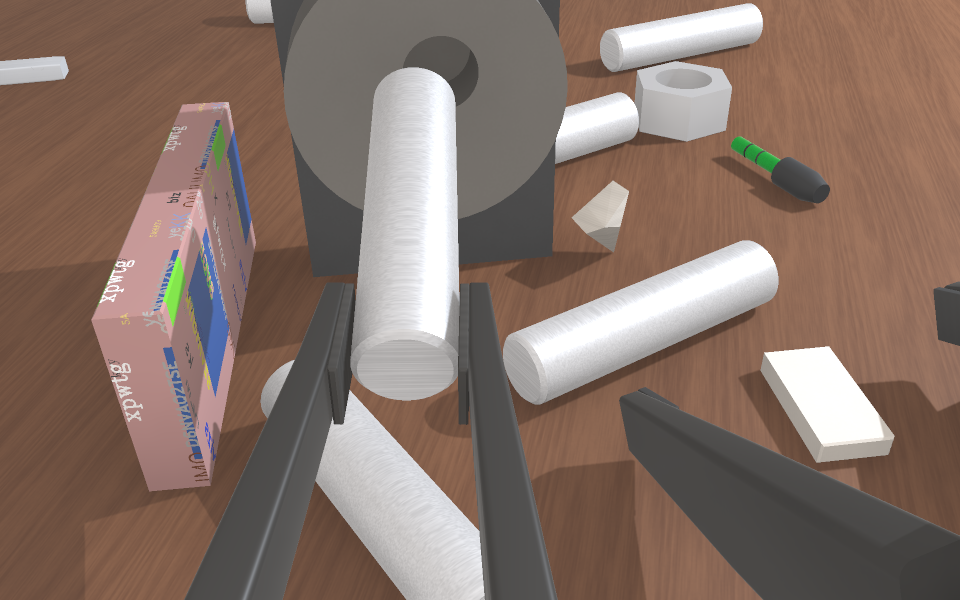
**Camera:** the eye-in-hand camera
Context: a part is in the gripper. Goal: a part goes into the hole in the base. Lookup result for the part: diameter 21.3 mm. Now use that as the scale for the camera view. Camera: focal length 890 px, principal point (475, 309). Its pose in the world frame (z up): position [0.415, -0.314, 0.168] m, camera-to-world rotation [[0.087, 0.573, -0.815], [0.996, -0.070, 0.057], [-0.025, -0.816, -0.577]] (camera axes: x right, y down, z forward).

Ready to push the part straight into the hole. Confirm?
No. Swing the part's back end 7° right and 11° towards the camera, pivoting on its tip. Move the part 8.4 mm right and 1.9 mm away from the camera. Then push it straight in.
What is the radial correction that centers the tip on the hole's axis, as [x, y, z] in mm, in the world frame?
[-0.3, 8.6, -0.6]
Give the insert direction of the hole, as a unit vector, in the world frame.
[-1.00, -0.04, 0.00]
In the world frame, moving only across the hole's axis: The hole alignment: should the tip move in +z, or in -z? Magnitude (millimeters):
0.6 mm -z
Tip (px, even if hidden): (414, 100)
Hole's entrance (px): (440, 74)
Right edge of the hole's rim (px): (478, 65)
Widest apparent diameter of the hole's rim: 77 px
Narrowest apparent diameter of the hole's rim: 74 px
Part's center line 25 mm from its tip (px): (412, 158)
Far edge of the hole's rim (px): (448, 109)
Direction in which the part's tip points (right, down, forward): [-0.03, -0.73, 0.68]
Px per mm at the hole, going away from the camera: 3.4
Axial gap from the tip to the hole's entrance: 19.2 mm
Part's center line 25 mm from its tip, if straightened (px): (421, 139)
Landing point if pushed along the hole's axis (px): (409, 74)
